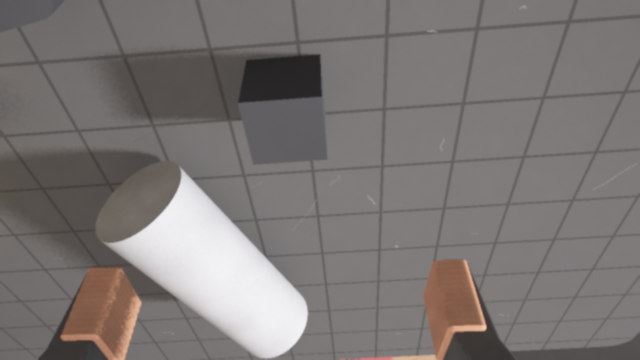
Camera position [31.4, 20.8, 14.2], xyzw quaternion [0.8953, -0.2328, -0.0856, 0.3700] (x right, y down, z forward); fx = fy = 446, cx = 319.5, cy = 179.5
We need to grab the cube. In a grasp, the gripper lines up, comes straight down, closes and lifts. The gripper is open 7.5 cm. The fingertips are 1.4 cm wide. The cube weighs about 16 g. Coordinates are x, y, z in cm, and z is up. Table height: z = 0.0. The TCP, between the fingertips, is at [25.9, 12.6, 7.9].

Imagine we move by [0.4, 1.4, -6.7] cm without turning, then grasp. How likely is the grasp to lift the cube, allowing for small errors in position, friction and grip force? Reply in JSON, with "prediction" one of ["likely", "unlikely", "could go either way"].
{"prediction": "likely"}
